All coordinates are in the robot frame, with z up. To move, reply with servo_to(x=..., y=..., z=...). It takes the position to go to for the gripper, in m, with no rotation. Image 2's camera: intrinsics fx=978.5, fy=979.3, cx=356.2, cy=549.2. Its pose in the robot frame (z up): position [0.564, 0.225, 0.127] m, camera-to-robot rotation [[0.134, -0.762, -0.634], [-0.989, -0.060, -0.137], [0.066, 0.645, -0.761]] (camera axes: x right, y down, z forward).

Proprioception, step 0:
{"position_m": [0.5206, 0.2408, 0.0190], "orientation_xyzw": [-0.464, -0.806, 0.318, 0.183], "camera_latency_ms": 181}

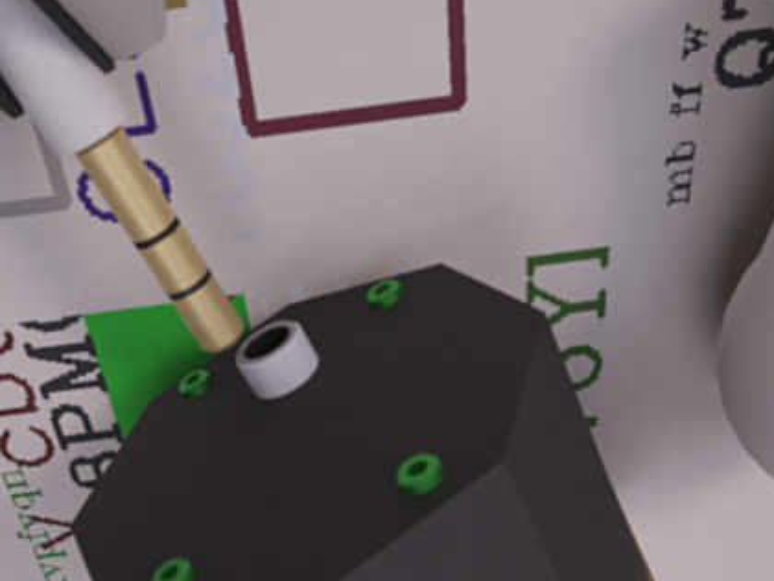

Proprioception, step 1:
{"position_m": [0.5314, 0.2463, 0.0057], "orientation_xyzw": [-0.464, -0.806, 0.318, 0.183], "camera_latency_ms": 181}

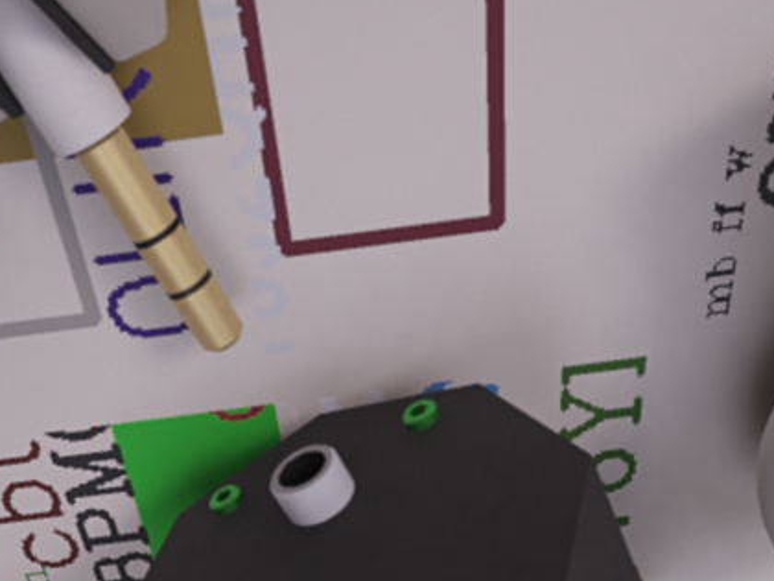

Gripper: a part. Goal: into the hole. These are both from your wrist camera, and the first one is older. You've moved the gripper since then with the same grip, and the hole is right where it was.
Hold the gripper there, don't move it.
servo_to(x=0.5314, y=0.2463, z=0.0057)
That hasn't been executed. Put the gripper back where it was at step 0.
servo_to(x=0.5206, y=0.2408, z=0.0190)
